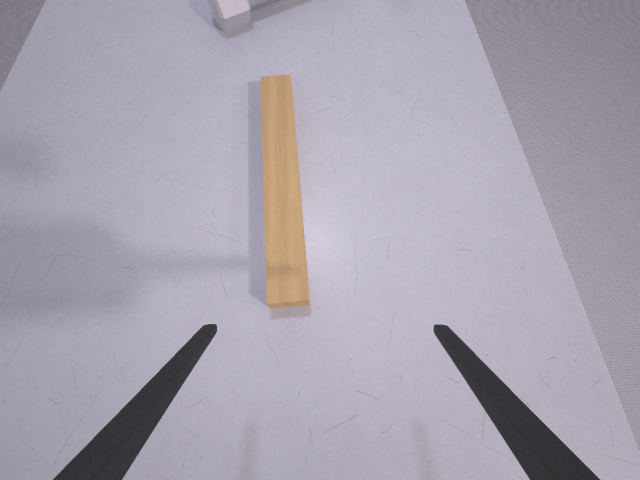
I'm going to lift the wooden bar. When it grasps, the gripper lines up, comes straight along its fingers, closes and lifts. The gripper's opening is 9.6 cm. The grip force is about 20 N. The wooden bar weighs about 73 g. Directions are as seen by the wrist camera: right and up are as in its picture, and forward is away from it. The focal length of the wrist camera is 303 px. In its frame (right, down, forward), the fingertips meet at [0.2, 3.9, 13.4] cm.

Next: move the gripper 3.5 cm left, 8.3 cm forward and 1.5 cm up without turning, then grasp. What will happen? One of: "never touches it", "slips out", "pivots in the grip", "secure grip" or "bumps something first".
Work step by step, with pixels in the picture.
Open fingertips: [208, 273] and [341, 273]
Their height above the table: 2.3 cm
Way in: clear.
Between the pads: nothing. They close 0.5 cm short of it.
Answer: never touches it
